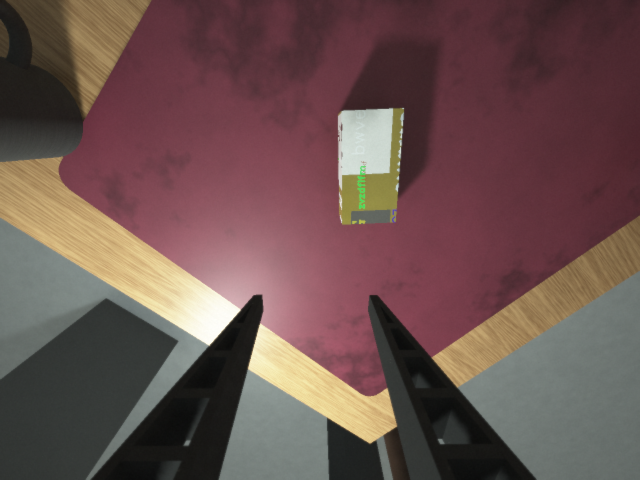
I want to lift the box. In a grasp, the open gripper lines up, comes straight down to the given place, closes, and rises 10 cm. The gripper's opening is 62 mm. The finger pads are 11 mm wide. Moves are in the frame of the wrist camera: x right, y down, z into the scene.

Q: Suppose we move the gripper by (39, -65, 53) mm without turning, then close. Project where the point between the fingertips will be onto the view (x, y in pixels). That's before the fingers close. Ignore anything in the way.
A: (365, 204)

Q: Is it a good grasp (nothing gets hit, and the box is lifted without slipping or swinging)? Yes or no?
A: Yes

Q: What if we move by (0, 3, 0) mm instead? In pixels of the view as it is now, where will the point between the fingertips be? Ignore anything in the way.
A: (315, 308)

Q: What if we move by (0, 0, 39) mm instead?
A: (316, 289)

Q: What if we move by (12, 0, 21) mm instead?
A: (334, 294)

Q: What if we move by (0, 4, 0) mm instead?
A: (315, 309)
